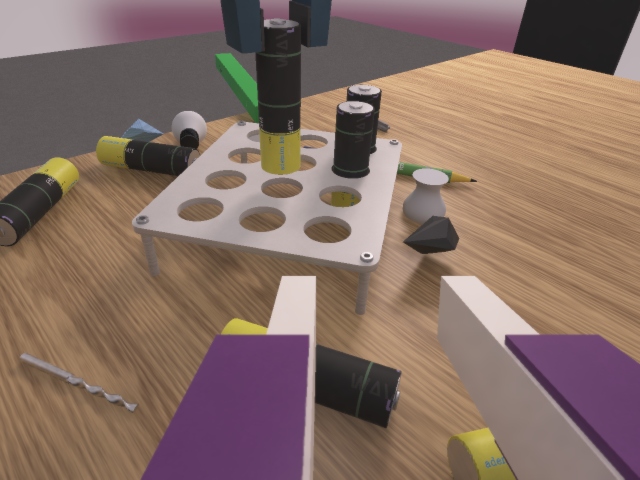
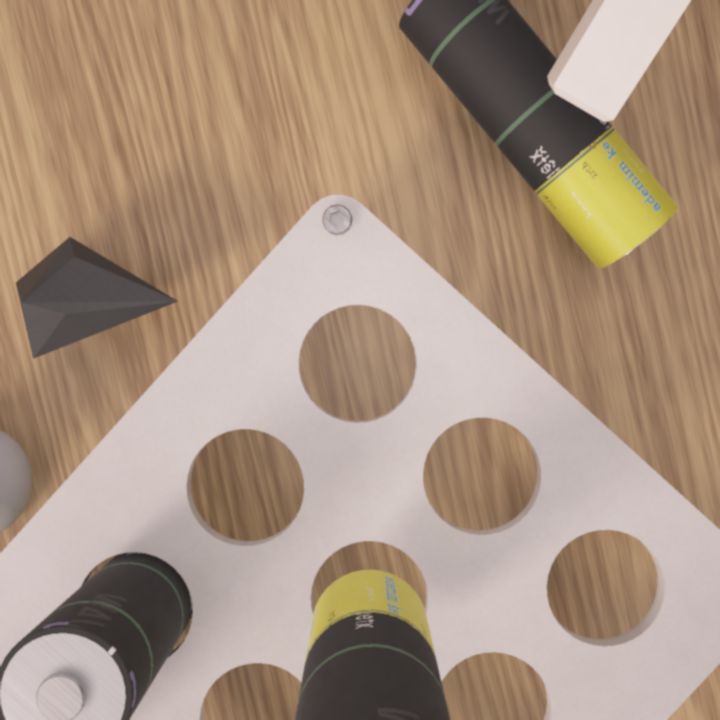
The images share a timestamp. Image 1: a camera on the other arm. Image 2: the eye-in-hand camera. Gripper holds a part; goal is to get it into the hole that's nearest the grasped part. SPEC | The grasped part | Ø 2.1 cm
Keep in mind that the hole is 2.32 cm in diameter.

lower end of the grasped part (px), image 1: [280, 166]
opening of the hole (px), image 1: [281, 187]
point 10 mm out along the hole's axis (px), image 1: [281, 171]
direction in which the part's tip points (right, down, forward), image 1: [-0.03, 0.81, 0.58]
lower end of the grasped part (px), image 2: [369, 626]
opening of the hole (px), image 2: [369, 599]
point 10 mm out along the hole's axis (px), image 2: [369, 616]
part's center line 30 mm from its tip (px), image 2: [371, 701]
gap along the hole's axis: 12.6 mm
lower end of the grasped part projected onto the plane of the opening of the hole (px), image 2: [369, 603]
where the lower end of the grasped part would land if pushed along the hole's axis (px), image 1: [281, 186]

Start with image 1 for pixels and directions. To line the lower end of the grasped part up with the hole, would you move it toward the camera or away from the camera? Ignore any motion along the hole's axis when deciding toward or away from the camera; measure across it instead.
toward

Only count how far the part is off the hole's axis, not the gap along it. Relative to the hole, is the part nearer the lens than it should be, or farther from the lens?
Farther

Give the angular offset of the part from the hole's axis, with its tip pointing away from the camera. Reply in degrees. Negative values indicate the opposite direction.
+0.1

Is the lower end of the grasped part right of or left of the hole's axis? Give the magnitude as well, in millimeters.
left, 0.4 mm

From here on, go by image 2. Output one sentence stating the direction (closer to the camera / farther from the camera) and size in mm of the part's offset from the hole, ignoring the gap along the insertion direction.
The part is 0.8 mm farther from the camera.

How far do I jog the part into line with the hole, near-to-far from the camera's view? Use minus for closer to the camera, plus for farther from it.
-0.8 mm
